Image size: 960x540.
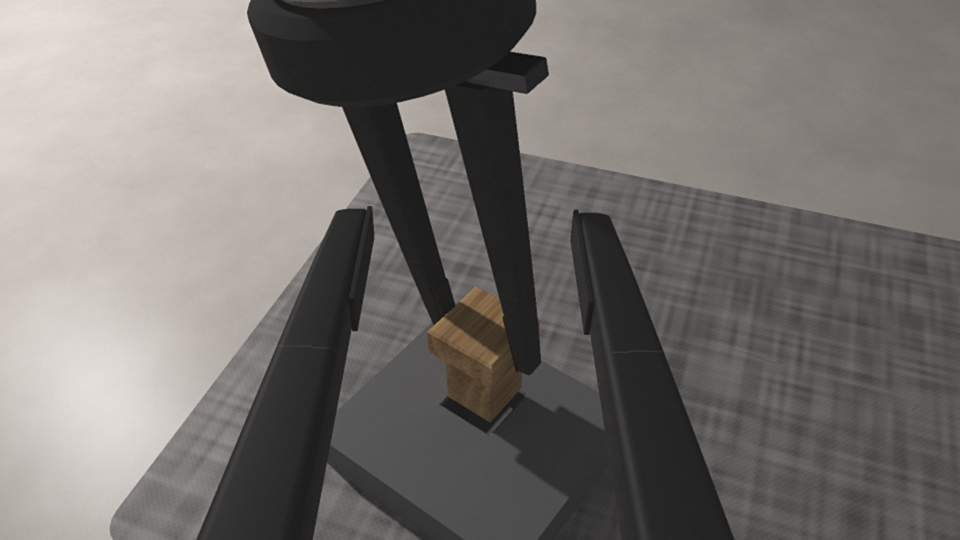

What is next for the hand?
It's lined up and straight, so slide it straight in.
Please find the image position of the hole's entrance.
(483, 399)
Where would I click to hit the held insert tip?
(484, 393)
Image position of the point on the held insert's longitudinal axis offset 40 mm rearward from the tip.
(483, 327)
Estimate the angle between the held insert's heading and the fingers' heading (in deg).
11°
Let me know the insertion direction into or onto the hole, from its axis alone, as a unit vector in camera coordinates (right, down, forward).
[0.01, 0.72, 0.69]
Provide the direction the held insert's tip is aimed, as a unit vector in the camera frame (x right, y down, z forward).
[0.01, 0.72, 0.69]
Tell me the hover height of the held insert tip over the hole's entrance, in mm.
3 mm
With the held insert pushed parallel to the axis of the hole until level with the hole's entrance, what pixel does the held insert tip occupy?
(484, 397)
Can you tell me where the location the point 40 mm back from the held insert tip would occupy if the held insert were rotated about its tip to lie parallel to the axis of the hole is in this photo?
(483, 327)
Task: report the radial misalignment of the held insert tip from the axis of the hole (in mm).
1 mm
